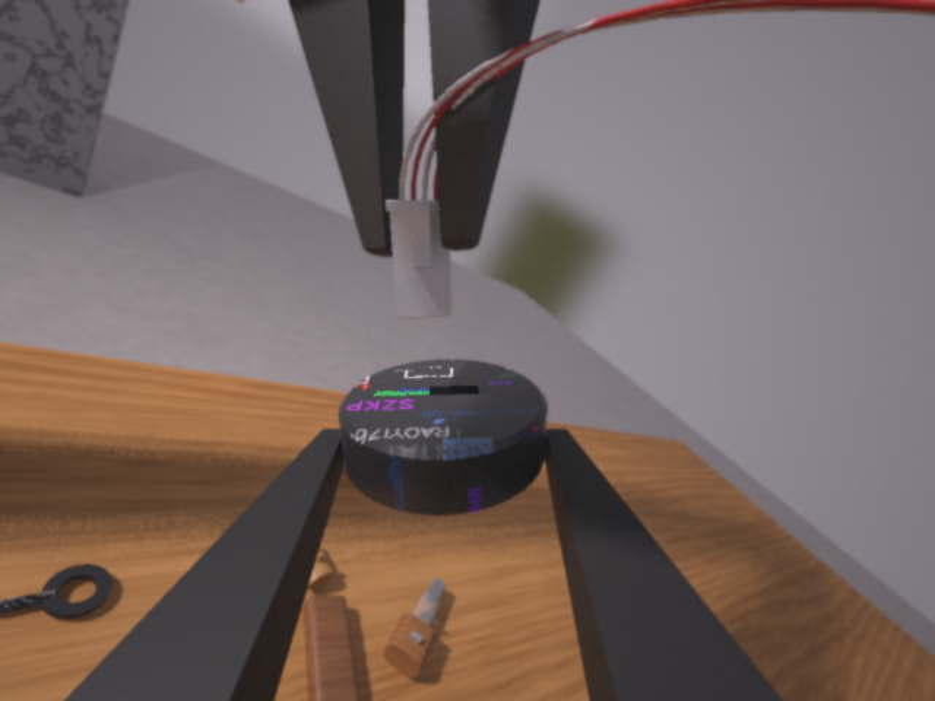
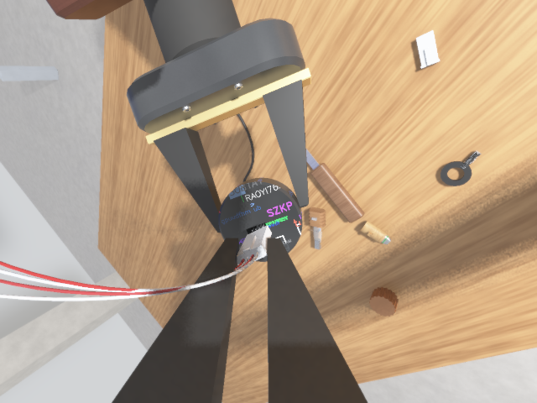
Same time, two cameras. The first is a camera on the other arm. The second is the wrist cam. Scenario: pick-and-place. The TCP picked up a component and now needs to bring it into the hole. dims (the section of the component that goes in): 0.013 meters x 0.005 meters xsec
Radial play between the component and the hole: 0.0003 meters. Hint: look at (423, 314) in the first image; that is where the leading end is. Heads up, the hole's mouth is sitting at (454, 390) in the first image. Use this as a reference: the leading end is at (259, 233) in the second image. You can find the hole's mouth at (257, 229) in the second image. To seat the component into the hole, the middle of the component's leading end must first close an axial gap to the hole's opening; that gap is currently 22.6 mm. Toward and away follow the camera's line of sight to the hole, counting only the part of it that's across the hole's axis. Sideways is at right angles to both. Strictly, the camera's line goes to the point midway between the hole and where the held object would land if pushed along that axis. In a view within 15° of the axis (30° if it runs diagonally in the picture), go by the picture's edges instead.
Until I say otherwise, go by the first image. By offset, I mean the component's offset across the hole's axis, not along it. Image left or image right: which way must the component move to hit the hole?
Image right

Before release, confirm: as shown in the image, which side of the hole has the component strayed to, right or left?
Left

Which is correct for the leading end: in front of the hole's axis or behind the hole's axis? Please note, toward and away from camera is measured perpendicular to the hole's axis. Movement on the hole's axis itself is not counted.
in front
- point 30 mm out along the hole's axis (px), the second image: (248, 250)

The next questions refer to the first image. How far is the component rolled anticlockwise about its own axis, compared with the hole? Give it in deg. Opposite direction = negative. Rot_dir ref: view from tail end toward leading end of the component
6
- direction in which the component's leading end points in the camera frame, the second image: [0.11, -0.26, 0.96]
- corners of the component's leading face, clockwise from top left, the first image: (396, 313), (449, 310), (451, 316), (397, 319)
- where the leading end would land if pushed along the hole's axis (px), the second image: (264, 220)
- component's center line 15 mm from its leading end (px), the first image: (421, 252)
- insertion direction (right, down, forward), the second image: [0.11, -0.26, 0.96]
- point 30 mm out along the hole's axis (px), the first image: (451, 280)
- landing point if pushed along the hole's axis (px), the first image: (427, 398)

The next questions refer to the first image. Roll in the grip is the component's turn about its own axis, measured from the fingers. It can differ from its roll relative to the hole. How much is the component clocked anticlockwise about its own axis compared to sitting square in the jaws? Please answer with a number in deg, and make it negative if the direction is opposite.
29
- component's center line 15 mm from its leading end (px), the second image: (254, 245)

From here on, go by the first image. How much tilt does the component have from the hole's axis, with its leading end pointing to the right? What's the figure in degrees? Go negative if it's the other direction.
0

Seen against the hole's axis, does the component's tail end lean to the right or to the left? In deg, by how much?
0°
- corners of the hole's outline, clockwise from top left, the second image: (246, 229), (265, 222), (268, 230), (249, 236)
